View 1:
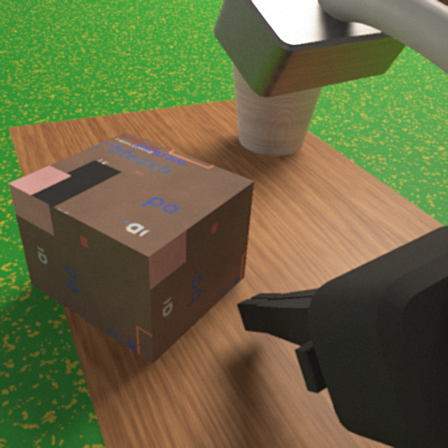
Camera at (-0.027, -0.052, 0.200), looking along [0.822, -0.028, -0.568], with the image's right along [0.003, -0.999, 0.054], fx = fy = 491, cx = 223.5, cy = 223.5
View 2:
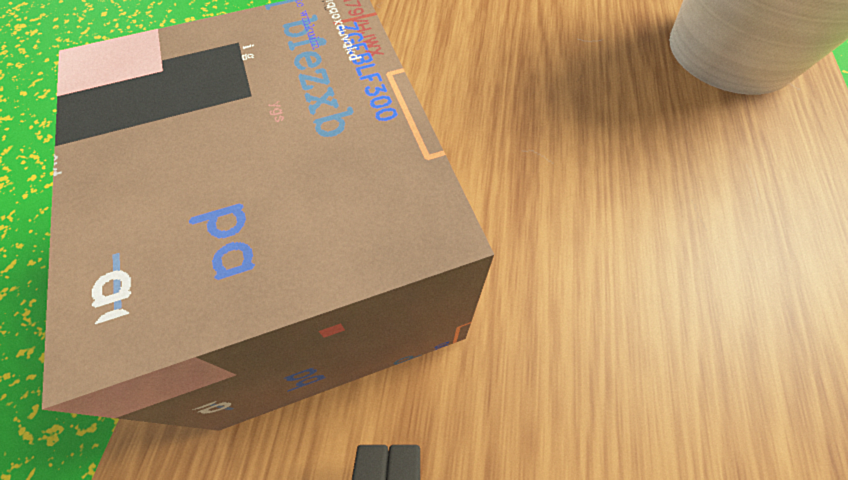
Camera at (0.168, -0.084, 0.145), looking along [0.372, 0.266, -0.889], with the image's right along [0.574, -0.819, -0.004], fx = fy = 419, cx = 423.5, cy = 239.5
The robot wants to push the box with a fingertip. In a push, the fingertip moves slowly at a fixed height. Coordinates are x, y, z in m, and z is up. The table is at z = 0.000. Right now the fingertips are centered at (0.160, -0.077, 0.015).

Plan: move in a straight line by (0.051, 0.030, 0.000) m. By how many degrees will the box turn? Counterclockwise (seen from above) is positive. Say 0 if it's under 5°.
22
